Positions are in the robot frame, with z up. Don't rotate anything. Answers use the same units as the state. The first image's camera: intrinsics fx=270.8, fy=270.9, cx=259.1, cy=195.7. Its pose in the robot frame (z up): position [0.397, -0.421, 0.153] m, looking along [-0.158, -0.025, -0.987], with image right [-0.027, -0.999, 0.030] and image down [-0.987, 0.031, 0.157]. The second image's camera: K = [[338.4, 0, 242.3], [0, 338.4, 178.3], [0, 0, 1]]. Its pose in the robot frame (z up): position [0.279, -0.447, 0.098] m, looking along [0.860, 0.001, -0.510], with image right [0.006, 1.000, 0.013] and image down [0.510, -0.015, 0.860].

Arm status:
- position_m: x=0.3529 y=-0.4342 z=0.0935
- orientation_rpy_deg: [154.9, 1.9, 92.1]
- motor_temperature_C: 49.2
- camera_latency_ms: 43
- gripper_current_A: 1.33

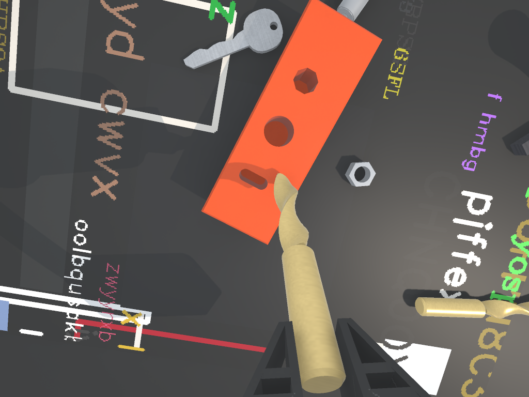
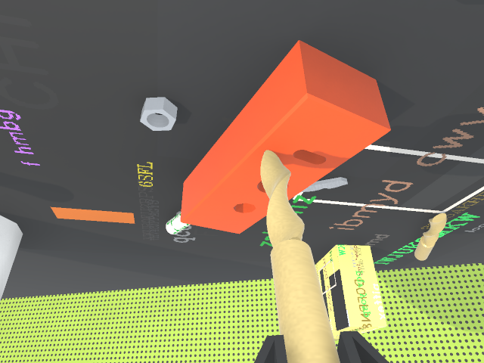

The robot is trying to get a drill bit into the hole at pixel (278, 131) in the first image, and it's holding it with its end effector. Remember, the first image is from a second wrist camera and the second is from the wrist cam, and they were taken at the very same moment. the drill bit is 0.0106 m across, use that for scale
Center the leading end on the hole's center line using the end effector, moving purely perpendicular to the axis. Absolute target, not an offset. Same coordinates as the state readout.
x=0.3759 y=-0.4325 z=0.0935
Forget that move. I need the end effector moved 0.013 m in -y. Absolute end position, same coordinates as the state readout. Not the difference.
x=0.3529 y=-0.4472 z=0.0935
